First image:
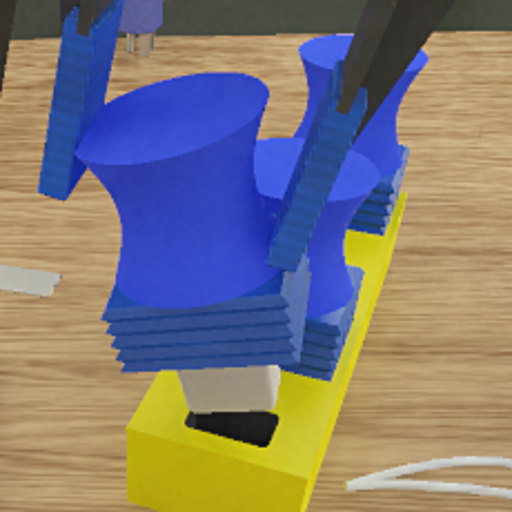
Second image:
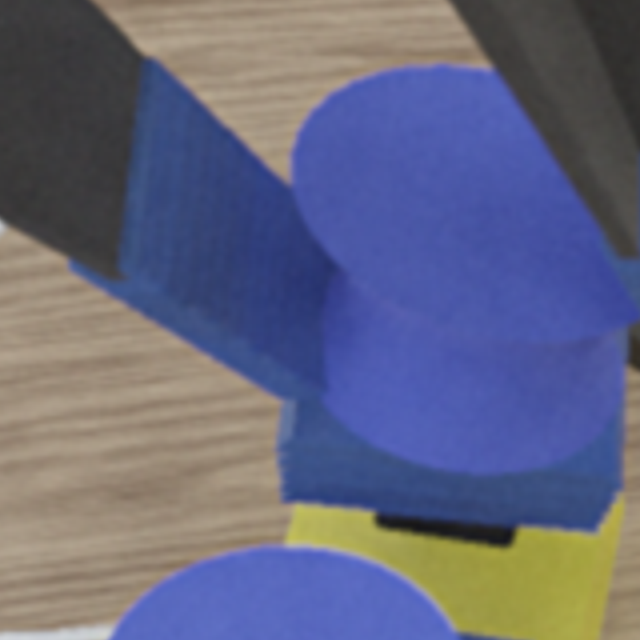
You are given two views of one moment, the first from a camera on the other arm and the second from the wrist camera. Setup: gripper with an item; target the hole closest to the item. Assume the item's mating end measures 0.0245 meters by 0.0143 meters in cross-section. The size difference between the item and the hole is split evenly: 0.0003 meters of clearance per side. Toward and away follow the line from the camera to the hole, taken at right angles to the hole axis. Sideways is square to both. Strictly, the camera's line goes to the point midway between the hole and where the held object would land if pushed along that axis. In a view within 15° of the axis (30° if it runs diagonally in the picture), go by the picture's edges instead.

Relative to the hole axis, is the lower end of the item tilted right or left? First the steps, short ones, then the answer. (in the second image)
Lower end at x=442, y=482
50 mm back along its center line: x=473, y=339
If it were straight, that would be at x=369, y=354
The difference has a component of 98.7 px right
At about 7.69 px/mm, that's 98.7 / 7.69 = 12.8 mm
Its back end leans asin(12.8 / 50) = 15° that way, so its lower end points left
Final answer: Left
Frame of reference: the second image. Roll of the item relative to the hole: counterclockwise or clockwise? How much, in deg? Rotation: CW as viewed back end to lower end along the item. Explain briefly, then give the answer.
Across its lower end, its midline runs from x=368, y=473 to x=512, y=490
Matched to the hole, that would run from x=370, y=464 to x=510, y=499
So it's rolled about 9° counterclockwise
Final answer: Counterclockwise, 9 degrees
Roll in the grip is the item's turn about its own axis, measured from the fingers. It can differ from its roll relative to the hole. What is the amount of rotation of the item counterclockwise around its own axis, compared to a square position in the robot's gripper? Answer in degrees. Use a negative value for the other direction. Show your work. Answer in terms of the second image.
Across its lower end, its midline runs from x=368, y=473 to x=512, y=490
Square in the fingers, that would run from x=368, y=471 to x=512, y=492
So it's rolled about 2° counterclockwise
Final answer: 2
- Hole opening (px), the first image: x=232, y=420
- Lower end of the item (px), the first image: x=234, y=394
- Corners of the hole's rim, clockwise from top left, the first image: x=198, y=393, x=281, y=415, x=267, y=449, x=182, y=425
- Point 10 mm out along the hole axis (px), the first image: x=235, y=394
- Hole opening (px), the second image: x=451, y=501
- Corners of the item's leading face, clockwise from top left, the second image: x=372, y=437, x=514, y=455, x=510, y=525, x=364, y=510
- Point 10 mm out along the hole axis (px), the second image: x=441, y=482
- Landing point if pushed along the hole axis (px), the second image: x=453, y=501
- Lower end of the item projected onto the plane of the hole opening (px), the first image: x=231, y=420
